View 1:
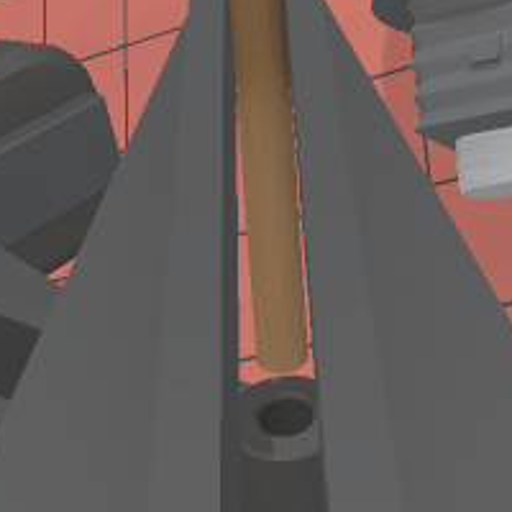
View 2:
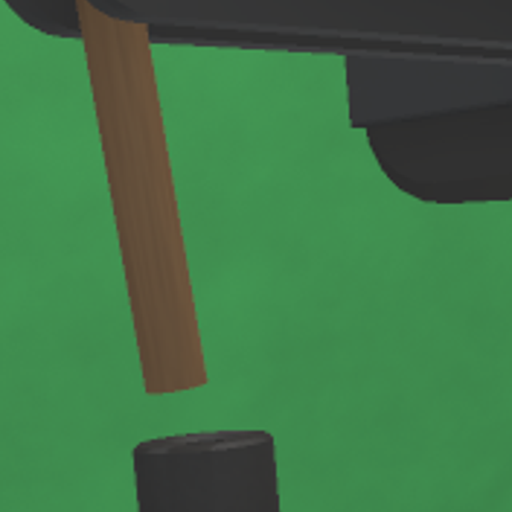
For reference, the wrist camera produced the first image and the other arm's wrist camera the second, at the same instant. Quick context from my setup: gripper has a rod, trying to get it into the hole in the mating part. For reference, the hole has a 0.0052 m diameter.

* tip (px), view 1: (282, 358)
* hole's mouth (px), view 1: (285, 413)
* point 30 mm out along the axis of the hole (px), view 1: (265, 137)
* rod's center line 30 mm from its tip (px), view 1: (261, 64)
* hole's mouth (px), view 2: (202, 438)
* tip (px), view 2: (176, 386)
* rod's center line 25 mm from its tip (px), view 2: (121, 69)
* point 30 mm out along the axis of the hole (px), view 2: (167, 62)
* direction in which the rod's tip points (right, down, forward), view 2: [0.16, 0.97, 0.17]
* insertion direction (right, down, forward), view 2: [0.09, 0.99, 0.09]
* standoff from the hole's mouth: 4.5 mm
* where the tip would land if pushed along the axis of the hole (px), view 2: (182, 442)
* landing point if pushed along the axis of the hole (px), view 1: (285, 396)
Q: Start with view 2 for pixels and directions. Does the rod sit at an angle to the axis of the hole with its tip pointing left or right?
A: right
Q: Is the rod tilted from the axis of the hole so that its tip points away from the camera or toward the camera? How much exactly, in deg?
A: away, 4.3°
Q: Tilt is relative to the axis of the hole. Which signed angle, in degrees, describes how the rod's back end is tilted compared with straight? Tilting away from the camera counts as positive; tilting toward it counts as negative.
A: -4.3°
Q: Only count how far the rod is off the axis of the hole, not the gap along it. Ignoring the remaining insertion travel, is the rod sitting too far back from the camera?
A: No.
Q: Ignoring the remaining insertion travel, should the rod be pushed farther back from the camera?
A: Yes.
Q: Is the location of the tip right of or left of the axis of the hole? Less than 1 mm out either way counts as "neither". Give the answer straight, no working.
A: left
